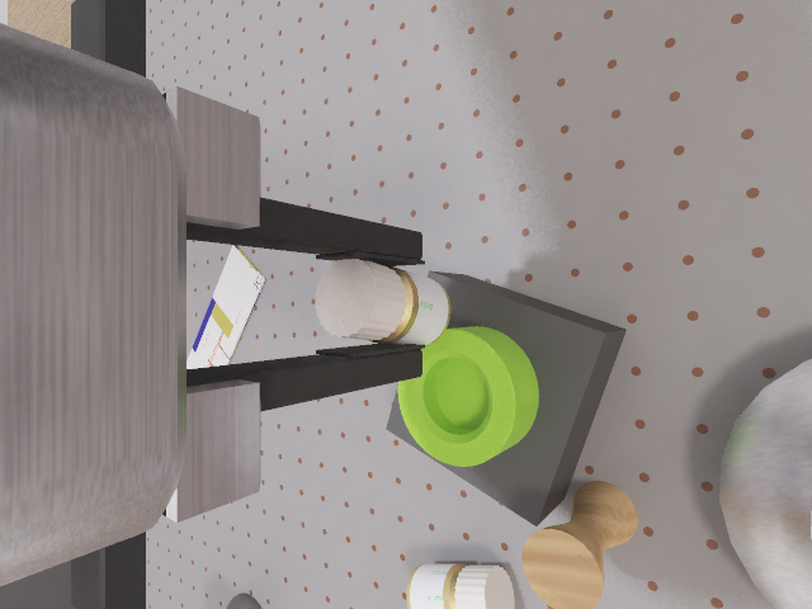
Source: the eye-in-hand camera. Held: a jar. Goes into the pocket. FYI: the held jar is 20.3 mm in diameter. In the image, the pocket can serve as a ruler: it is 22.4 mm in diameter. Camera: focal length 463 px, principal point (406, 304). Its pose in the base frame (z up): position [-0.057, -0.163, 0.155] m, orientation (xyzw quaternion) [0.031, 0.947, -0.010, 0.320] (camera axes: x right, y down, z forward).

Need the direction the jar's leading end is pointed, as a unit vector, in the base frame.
[0.06, 0.12, -0.99]
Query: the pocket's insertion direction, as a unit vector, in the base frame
[0.00, 0.00, -1.00]
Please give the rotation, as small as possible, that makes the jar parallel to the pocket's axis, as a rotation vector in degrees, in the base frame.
[-7, 3, 0]
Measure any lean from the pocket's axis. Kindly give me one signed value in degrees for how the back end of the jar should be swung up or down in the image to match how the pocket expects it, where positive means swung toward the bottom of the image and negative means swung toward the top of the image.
+6°
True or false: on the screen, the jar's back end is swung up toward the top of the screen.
True
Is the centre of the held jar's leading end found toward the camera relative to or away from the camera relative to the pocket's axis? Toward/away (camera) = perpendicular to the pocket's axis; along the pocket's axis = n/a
Away
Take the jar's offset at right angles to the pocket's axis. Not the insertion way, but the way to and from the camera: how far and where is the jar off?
3.7 mm too far from the camera
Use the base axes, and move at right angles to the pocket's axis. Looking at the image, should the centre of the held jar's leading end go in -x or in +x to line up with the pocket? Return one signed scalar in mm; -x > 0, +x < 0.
6.9
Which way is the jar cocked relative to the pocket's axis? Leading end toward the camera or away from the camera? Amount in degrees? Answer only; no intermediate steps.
4° away
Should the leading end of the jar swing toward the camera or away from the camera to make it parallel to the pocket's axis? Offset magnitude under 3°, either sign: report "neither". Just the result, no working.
Toward
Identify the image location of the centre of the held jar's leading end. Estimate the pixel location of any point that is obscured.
(424, 312)
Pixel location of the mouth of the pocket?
(450, 397)
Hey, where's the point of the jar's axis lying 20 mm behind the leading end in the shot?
(383, 304)
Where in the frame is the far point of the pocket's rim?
(419, 399)
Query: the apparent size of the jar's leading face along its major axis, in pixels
55
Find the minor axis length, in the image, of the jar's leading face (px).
46
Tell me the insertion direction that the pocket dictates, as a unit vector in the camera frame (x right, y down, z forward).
[0.61, 0.00, 0.79]
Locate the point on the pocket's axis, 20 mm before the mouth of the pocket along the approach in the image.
(408, 409)
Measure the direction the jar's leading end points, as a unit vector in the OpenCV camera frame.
[0.56, 0.12, 0.82]
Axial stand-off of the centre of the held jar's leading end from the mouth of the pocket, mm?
1.2 mm
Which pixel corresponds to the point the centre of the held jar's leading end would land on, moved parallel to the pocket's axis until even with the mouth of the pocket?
(426, 312)
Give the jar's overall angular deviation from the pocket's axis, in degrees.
8
